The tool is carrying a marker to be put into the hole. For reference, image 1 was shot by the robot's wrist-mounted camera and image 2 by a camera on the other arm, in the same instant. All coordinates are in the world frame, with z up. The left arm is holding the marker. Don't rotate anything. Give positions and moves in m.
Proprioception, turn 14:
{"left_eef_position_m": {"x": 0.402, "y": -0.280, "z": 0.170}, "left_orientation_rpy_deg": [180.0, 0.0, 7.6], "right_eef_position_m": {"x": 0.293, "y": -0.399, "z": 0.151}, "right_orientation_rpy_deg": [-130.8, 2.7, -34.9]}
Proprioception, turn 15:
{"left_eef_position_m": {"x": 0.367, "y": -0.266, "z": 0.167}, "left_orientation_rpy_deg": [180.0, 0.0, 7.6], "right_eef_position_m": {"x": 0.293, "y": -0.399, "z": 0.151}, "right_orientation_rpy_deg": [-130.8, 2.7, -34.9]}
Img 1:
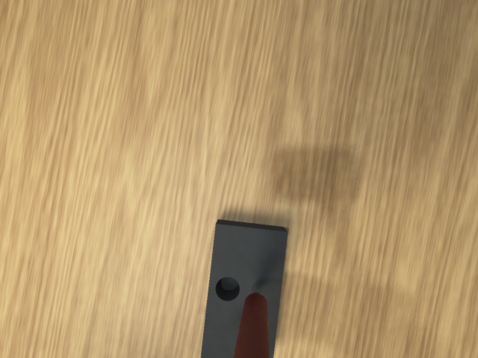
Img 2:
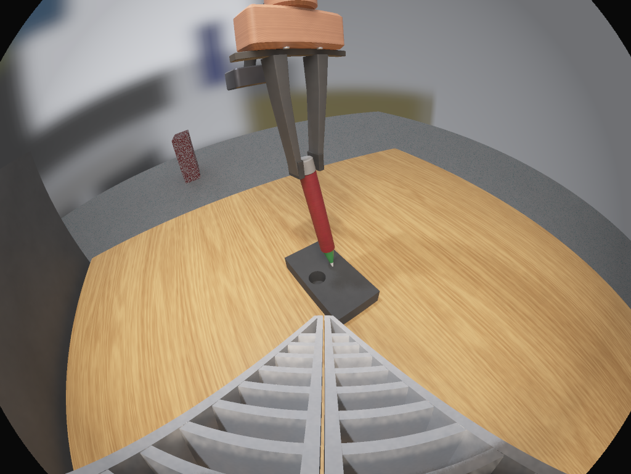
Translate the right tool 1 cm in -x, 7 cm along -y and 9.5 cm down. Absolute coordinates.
{"x": 0.283, "y": -0.469, "z": 0.056}
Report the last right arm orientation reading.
[-130.8, 2.7, -34.9]
